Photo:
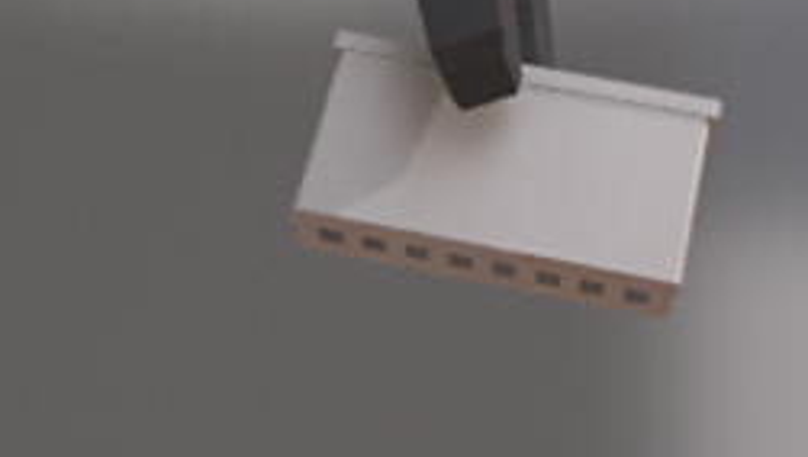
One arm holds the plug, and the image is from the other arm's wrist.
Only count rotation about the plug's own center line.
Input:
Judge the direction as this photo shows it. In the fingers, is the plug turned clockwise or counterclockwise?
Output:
clockwise
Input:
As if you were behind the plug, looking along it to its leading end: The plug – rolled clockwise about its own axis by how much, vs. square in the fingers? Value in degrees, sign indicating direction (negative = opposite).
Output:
-20
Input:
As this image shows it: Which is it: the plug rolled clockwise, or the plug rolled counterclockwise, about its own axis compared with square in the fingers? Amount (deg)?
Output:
clockwise, 20°
